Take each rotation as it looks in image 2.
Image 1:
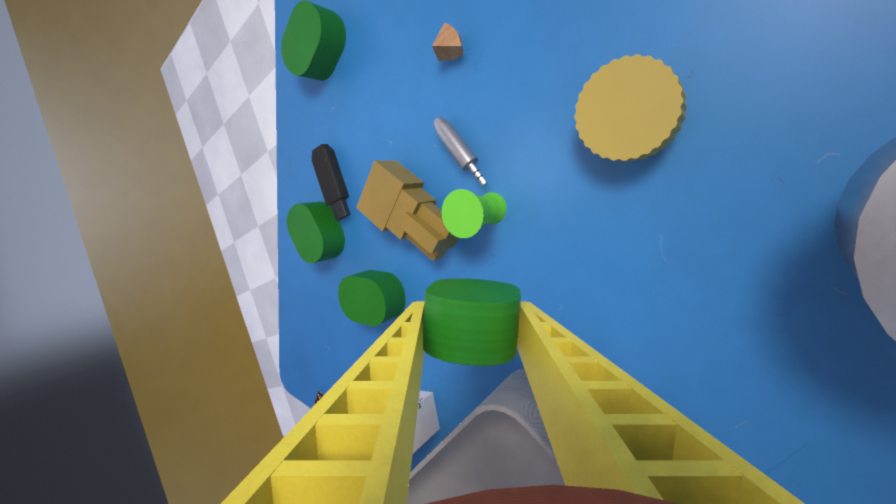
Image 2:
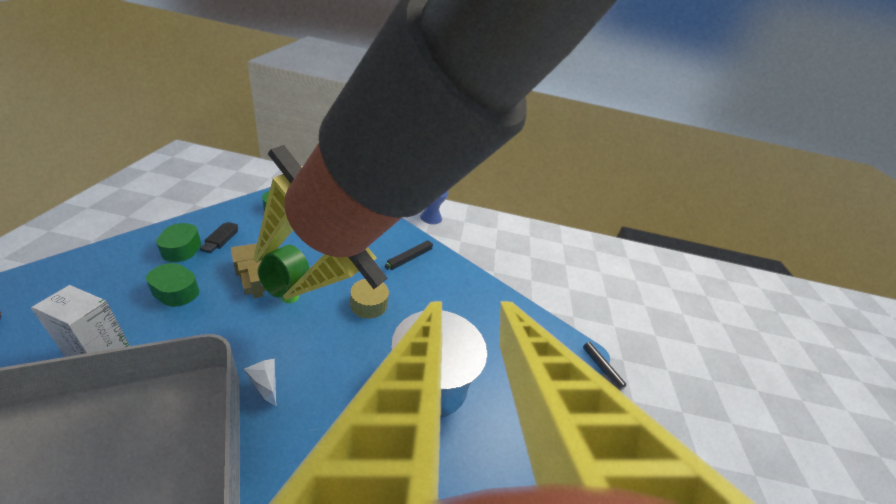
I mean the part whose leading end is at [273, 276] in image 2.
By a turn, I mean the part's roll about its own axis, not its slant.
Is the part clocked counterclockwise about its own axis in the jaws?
Yes
